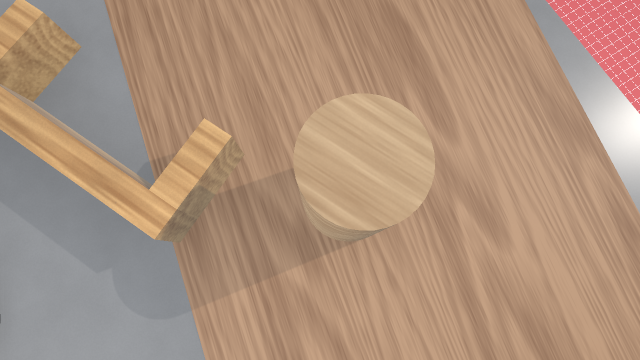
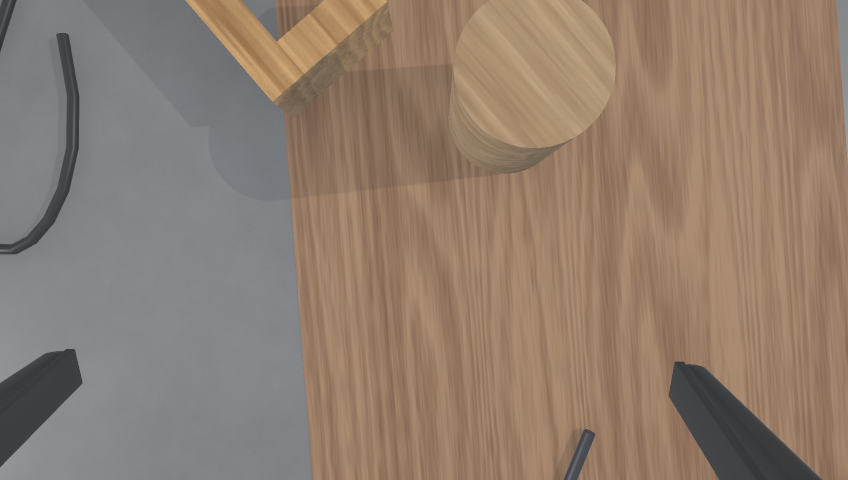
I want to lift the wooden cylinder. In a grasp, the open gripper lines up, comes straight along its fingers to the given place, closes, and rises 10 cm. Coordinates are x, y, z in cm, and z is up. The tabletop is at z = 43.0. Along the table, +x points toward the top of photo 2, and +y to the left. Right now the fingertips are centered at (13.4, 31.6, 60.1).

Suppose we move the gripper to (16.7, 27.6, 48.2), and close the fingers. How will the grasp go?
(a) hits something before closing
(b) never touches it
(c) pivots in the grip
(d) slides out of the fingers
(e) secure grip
b
